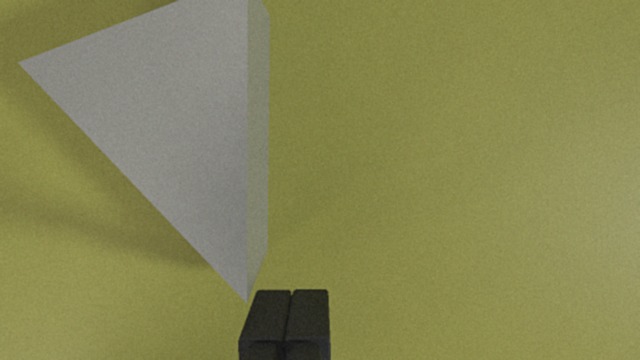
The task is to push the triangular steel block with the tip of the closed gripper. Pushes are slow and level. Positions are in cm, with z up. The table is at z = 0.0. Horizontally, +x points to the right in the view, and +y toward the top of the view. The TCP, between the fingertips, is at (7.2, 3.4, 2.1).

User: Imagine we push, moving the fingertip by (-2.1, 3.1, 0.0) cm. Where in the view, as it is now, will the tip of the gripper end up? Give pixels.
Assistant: (215, 193)

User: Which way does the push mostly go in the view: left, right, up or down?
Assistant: up

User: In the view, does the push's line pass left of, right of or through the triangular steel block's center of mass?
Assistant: Left of it

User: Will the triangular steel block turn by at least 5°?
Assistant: Yes.
